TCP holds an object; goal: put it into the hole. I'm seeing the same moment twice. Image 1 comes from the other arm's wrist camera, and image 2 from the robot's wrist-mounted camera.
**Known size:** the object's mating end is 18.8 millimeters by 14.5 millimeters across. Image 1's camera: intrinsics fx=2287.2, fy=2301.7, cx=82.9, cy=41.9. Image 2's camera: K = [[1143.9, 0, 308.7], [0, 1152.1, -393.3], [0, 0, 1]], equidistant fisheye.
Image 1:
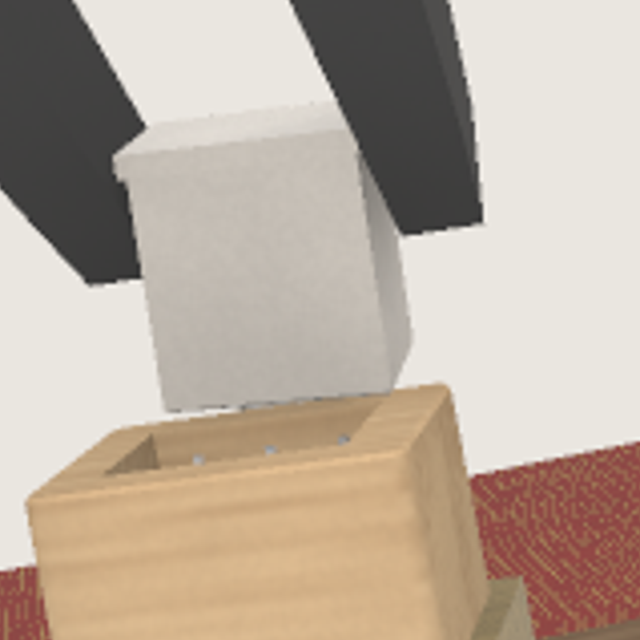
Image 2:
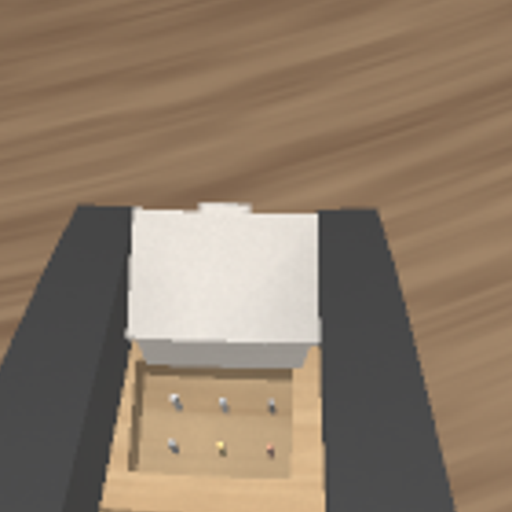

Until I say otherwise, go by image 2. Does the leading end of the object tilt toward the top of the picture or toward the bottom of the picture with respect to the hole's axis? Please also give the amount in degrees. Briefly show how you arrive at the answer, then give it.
Leading end at [225, 313]
20 mm back along its center line: [224, 279]
If it were straight, that would be at [214, 263]
The difference has a component of 15.2 px toward the bottom of the picture
At about 8.28 px/mm, that's 15.2 / 8.28 = 1.8 mm
Its rear end leans asin(1.8 / 20) = 5° that way, so its leading end points toward the top of the picture
=> Up, 5 degrees

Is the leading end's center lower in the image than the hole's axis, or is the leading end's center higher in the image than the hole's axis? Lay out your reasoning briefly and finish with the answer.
Leading end at [225, 313], hole at [211, 419]
Gap along the axis ≈ 1.7 mm
Pushed straight in, it lands at [226, 316]
Its miss has a component of 103.3 px toward the top of the picture
Scale that way ≈ 7.4 px/mm
Offset = 103.3 / 7.4 = 14.0 mm
=> Higher

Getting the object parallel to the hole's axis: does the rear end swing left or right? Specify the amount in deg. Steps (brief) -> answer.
Leading end at [225, 313]
20 mm back along its center line: [224, 279]
If it were straight, that would be at [214, 263]
The difference has a component of 10.8 px right
At about 9.14 px/mm, that's 10.8 / 9.14 = 1.2 mm
Its rear end leans asin(1.2 / 20) = 3° that way, so its leading end points left
=> Left, 3 degrees

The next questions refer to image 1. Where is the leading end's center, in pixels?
[292, 379]

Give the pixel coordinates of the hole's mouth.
[244, 438]

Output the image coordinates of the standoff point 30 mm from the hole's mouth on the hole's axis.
[170, 58]

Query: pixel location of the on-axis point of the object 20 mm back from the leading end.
[255, 144]

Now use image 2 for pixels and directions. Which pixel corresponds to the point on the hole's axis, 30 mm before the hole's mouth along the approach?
[189, 363]

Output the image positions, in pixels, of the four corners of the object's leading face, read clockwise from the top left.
[151, 256], [300, 260], [301, 368], [147, 364]

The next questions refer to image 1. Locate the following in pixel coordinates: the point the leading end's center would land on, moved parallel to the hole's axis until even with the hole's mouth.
[296, 399]
